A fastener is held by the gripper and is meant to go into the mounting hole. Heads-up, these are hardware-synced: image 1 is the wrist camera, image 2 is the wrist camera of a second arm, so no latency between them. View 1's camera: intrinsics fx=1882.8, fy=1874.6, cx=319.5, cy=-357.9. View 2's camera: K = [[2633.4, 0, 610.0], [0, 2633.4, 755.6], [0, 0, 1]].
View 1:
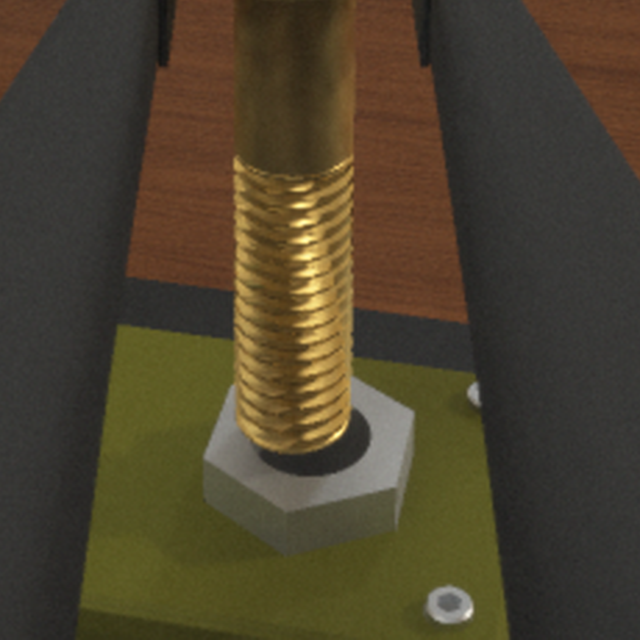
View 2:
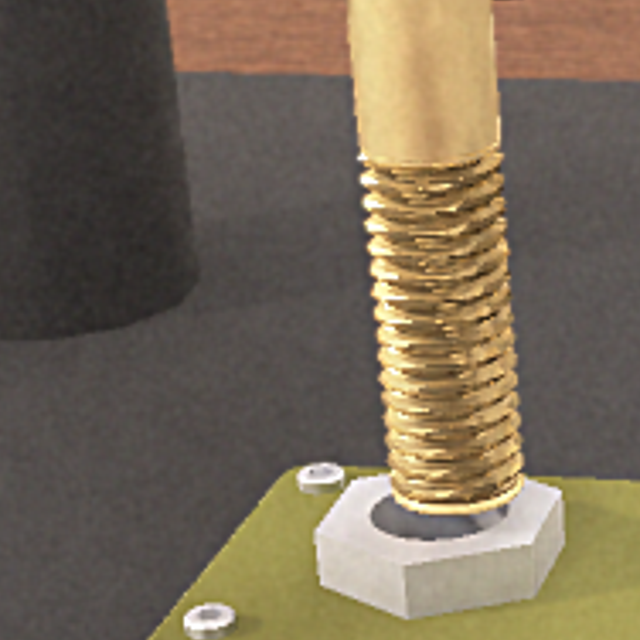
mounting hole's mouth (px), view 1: [310, 434]
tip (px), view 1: [293, 417]
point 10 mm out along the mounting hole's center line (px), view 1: [311, 350]
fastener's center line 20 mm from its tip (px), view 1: [293, 246]
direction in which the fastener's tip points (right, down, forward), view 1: [-0.01, 0.96, 0.28]
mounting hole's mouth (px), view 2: [439, 510]
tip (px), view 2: [458, 490]
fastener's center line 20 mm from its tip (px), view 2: [440, 273]
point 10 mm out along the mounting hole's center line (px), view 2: [430, 405]
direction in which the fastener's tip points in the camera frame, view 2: [0.04, 0.87, 0.49]
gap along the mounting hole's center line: 2.0 mm
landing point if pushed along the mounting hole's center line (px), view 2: [459, 511]
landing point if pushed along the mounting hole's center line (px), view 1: [293, 433]

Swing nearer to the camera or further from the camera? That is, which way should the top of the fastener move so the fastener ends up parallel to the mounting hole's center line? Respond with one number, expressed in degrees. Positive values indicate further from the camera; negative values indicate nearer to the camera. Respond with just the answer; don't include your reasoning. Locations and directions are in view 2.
0

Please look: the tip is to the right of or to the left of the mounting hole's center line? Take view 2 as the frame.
right
